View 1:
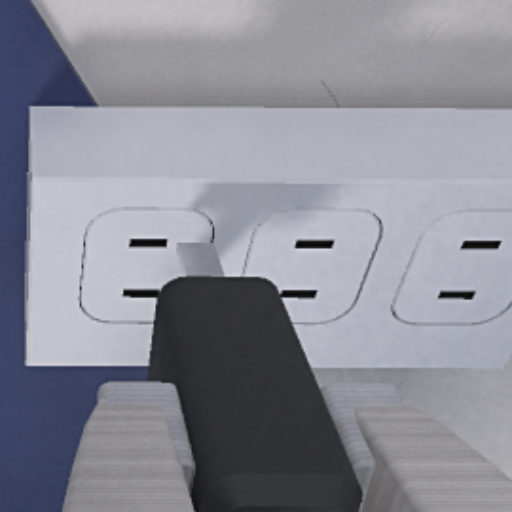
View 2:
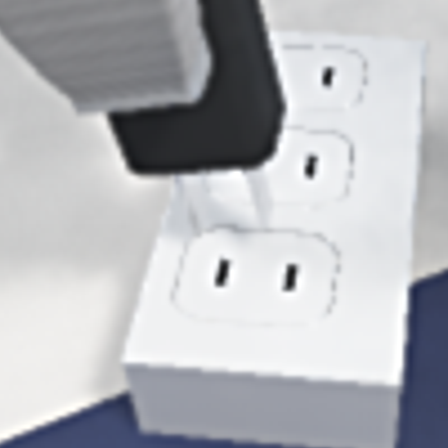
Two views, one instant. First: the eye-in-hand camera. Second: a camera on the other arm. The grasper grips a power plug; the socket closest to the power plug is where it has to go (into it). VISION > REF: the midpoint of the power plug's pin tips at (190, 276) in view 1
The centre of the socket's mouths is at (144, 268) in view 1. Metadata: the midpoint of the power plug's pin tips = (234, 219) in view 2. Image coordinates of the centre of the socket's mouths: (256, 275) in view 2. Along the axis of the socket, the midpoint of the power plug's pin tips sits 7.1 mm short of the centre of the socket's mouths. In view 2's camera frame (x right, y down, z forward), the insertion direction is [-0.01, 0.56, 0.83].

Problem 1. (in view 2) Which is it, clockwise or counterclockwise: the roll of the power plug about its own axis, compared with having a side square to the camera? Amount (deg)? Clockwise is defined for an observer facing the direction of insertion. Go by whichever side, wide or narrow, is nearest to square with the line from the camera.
22° clockwise

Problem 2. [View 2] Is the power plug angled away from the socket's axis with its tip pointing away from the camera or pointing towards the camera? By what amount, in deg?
2° towards

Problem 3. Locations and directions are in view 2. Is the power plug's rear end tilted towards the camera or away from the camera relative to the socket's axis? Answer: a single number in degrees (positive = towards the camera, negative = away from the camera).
-2

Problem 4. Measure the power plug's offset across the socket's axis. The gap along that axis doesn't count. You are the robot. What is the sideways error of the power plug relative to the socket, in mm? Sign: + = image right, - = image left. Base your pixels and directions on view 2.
-3.1 mm

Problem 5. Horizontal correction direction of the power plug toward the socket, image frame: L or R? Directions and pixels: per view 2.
R

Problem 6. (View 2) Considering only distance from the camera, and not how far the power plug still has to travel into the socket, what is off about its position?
It is too far from the camera

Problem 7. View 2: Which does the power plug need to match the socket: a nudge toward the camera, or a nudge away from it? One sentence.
It needs a nudge toward the camera.

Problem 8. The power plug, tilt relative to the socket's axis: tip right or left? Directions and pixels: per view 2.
Right

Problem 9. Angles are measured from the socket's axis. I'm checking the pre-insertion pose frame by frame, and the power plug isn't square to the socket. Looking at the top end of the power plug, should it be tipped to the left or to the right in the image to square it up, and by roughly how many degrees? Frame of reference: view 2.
To the right, about 9°
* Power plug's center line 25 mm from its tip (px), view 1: (214, 362)
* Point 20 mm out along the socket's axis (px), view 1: (156, 346)
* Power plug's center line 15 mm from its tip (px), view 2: (214, 159)
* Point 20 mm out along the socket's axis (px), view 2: (250, 196)
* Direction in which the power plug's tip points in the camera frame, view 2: [0.15, 0.56, 0.81]
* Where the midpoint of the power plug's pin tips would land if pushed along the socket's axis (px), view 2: (237, 245)
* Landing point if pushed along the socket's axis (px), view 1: (185, 249)

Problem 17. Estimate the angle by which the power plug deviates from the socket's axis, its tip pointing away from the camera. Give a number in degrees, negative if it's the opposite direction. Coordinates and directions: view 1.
+9

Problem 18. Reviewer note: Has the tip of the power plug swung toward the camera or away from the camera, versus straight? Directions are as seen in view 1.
The tip has swung 9° away from the camera.
